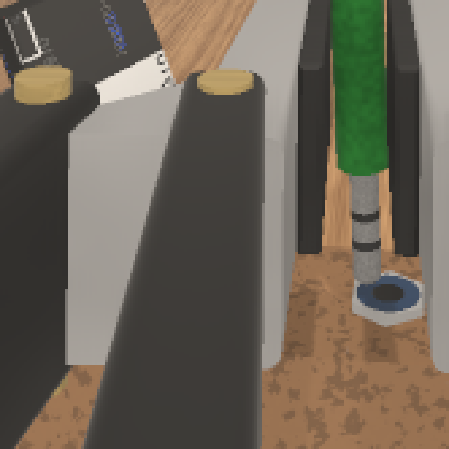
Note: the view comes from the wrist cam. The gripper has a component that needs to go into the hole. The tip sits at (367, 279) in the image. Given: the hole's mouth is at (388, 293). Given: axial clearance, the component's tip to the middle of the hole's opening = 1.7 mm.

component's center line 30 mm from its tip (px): (358, 31)
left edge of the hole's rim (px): (372, 292)
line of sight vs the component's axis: 61°
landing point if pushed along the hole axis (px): (367, 292)
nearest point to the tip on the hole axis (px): (388, 279)

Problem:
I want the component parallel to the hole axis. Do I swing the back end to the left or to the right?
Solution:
right

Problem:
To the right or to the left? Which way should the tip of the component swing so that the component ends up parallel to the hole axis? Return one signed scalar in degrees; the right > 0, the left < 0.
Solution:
-3
